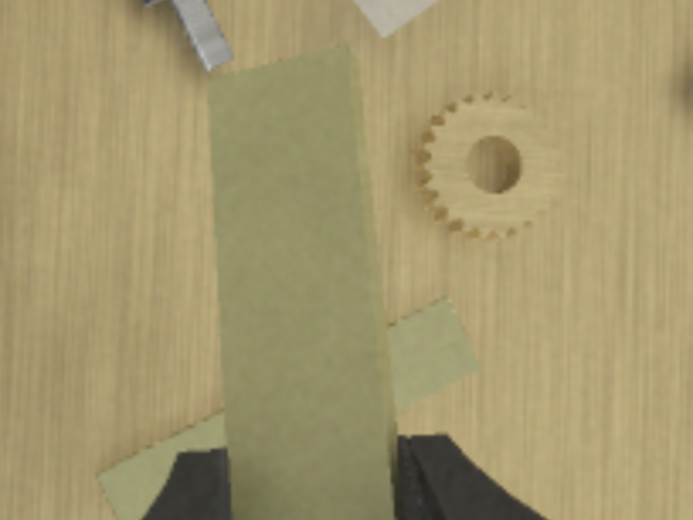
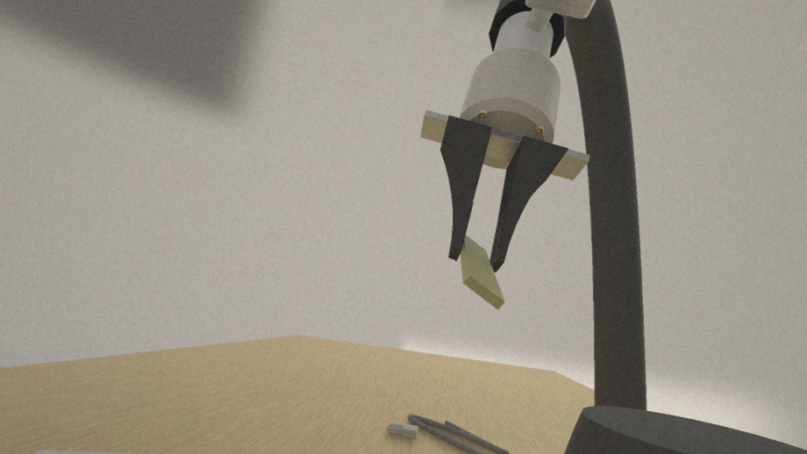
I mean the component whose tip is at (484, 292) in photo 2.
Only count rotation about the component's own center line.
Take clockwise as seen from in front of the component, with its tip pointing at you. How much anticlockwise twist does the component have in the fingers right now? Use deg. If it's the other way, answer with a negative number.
-20.9
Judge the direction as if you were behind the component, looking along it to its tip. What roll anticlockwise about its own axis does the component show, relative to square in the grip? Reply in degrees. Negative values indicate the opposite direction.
+20.9
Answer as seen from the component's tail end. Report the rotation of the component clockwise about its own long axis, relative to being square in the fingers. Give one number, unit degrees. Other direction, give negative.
-20.9
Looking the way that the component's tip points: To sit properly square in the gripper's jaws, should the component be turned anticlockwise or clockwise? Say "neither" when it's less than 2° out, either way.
clockwise
